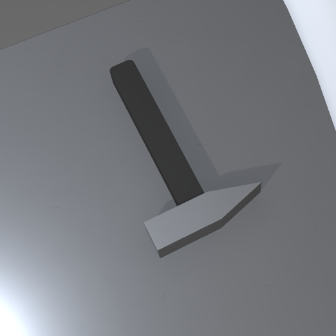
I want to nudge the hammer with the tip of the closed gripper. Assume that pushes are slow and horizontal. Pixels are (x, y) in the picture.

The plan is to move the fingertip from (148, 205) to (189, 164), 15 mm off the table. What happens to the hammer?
It slides, and turns clockwise by about 35° (seen from above).
